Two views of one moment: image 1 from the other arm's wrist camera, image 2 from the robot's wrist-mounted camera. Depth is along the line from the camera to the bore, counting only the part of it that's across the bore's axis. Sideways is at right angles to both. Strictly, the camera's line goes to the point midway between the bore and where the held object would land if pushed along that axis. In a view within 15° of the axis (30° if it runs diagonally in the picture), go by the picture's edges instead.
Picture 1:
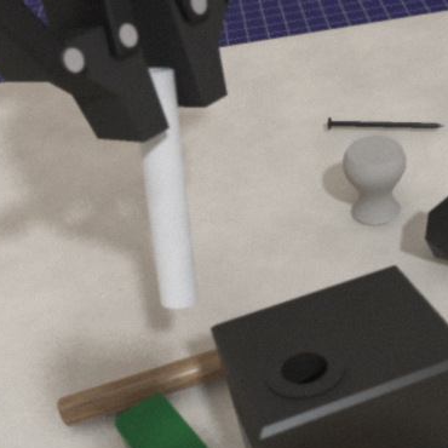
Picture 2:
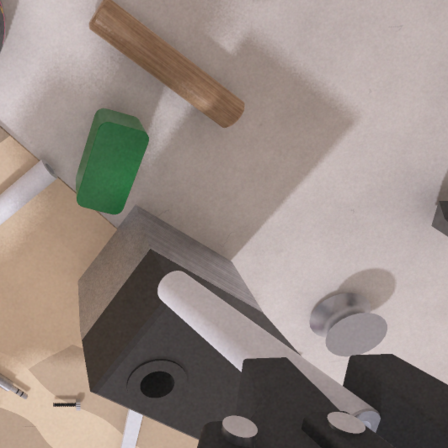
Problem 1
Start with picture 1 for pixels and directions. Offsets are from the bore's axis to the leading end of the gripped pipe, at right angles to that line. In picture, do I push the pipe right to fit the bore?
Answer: Yes
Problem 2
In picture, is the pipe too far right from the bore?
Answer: No
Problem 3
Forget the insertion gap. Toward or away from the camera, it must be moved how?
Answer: Toward the camera
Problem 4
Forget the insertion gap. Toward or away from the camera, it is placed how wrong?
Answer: Too far away from the camera
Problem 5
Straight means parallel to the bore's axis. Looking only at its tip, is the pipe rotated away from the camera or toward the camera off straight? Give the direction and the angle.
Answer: Toward the camera, 11°
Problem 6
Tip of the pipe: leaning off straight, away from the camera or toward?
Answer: Toward
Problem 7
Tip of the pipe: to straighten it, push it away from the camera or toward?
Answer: Away
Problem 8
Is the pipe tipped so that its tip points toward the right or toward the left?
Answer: Its tip points toward the left.
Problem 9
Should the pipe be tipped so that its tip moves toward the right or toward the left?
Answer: Its tip should move toward the right.
